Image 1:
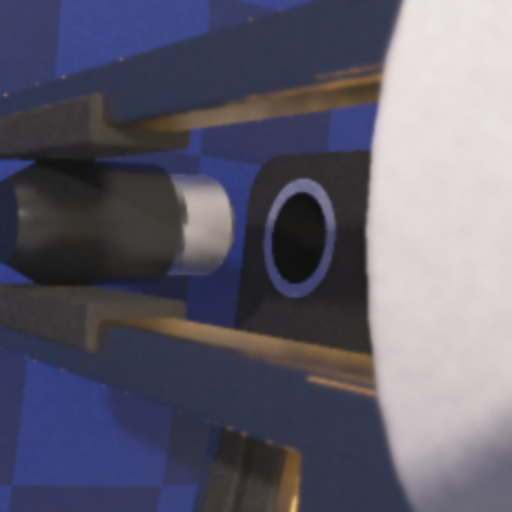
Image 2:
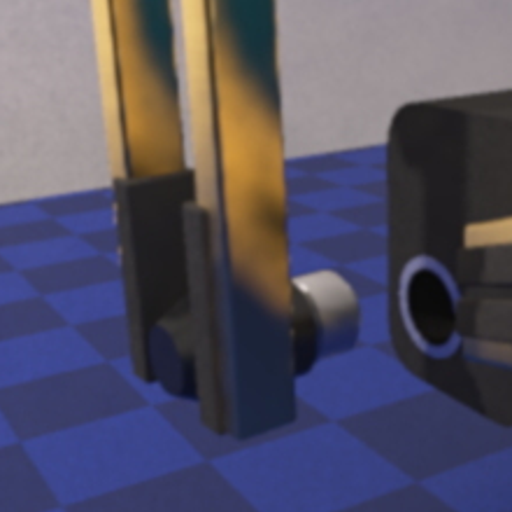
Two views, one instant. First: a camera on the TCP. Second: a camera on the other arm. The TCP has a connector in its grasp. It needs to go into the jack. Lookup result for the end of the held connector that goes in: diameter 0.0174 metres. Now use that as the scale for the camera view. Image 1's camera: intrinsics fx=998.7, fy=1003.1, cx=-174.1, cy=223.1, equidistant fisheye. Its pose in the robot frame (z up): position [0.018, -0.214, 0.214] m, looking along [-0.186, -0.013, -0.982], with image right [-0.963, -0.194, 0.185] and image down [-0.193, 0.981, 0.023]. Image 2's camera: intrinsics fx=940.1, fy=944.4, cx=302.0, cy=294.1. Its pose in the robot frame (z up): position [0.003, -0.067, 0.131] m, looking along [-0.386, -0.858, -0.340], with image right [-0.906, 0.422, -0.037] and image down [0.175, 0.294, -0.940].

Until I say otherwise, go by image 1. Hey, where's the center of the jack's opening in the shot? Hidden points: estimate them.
(298, 237)

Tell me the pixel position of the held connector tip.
(216, 225)

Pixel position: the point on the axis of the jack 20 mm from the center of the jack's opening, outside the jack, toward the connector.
(214, 227)

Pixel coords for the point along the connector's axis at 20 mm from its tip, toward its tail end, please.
(118, 223)

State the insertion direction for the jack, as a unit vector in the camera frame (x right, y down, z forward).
[0.98, 0.10, 0.19]

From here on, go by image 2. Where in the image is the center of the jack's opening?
(430, 307)

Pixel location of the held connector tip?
(343, 309)

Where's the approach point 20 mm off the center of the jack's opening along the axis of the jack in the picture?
(354, 327)

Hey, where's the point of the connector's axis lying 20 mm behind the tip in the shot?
(262, 332)

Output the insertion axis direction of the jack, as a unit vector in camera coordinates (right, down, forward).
[0.86, -0.20, 0.46]

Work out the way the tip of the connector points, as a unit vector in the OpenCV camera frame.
[0.82, -0.22, 0.53]

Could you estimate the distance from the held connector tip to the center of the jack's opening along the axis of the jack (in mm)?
22.5

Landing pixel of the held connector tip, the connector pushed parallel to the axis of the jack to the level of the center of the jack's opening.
(430, 288)

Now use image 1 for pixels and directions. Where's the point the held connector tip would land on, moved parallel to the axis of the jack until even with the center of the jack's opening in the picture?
(312, 238)

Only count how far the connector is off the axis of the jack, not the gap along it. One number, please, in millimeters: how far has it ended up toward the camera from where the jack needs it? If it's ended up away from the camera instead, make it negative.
+4.5 mm

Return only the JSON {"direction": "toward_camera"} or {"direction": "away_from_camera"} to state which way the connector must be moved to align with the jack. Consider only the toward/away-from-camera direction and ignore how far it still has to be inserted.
{"direction": "away_from_camera"}

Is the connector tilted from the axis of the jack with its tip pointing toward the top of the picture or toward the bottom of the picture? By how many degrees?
5° up

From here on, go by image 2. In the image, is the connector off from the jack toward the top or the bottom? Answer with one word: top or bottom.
top

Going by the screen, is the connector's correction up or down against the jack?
The correction is down on the screen.
